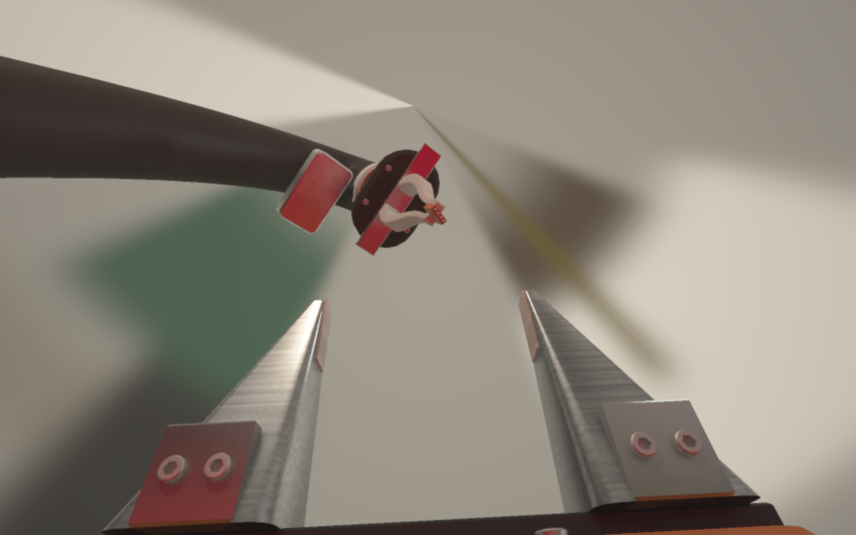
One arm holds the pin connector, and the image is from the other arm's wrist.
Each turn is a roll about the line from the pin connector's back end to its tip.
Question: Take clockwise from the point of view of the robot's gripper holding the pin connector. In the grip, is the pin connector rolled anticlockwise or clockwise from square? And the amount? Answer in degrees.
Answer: 19° anticlockwise
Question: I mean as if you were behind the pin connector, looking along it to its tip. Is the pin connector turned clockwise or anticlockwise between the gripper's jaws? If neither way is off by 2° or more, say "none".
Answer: anticlockwise
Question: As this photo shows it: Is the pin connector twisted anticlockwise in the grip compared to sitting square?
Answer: no
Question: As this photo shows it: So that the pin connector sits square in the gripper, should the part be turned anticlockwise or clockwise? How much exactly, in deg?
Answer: 19° anticlockwise
